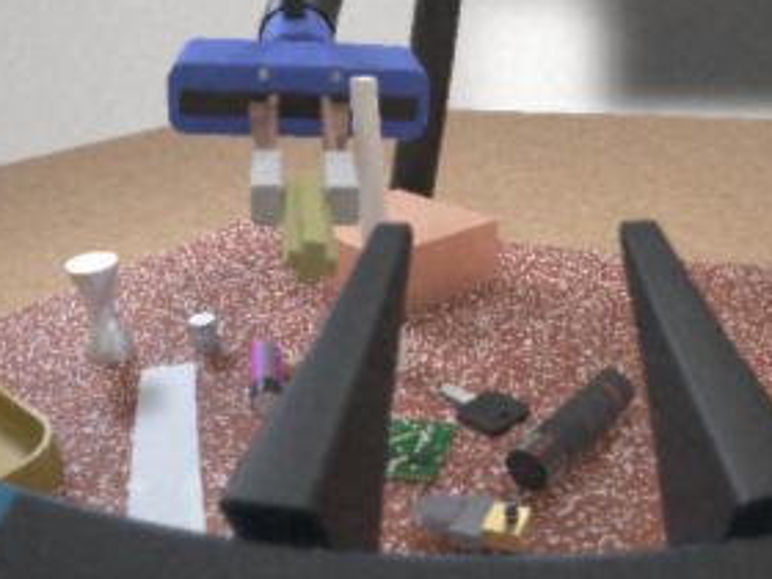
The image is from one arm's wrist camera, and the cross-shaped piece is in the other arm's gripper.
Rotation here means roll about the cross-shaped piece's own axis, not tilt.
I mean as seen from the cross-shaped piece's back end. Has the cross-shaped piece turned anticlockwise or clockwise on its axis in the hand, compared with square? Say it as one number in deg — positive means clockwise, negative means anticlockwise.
-12
